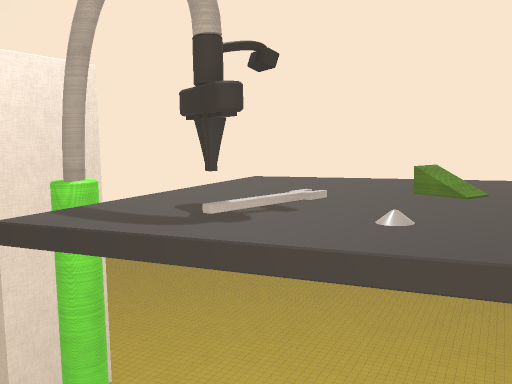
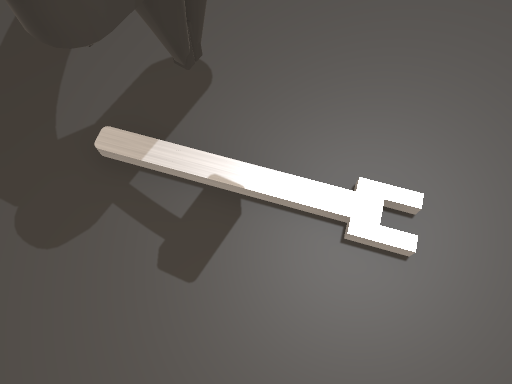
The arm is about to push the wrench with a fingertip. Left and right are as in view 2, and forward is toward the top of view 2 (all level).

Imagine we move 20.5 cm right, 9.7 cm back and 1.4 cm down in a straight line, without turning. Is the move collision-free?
Yes.
